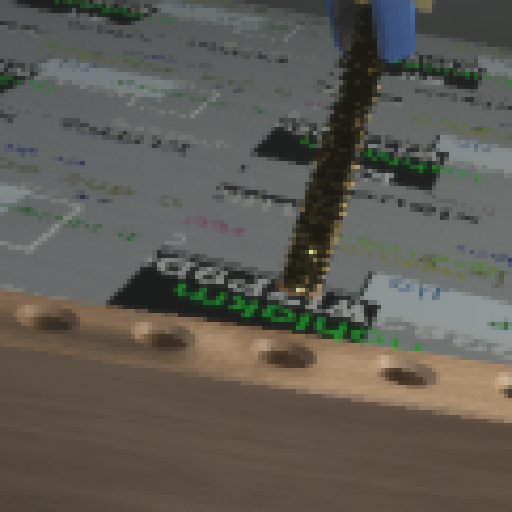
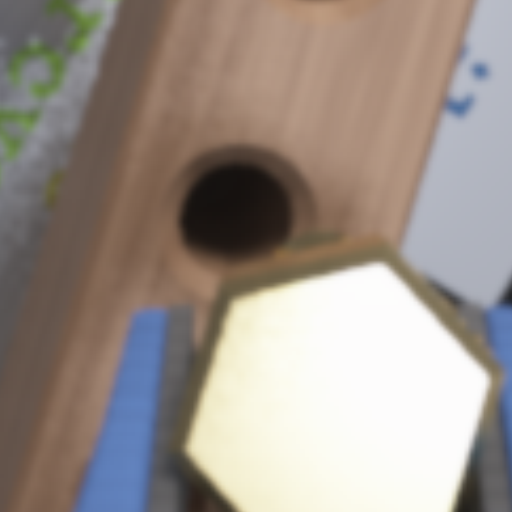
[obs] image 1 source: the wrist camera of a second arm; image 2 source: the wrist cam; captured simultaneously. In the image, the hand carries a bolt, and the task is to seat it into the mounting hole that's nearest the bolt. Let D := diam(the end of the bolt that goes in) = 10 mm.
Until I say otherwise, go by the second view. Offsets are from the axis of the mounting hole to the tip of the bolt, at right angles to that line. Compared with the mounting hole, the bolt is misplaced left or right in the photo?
Right

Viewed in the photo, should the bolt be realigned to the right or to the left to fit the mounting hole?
Left

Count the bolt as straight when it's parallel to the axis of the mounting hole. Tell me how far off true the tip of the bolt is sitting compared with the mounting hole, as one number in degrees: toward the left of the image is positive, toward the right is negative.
-8.6°

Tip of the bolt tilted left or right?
Right

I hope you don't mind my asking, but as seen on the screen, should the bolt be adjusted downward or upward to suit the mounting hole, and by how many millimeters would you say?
Upward, 2.6 mm

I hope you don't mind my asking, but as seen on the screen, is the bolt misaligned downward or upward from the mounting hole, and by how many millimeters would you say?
Downward, 2.6 mm

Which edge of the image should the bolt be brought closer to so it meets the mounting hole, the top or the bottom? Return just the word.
top

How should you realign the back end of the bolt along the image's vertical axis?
Tilt it down

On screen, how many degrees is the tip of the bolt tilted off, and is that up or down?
6.5°, down
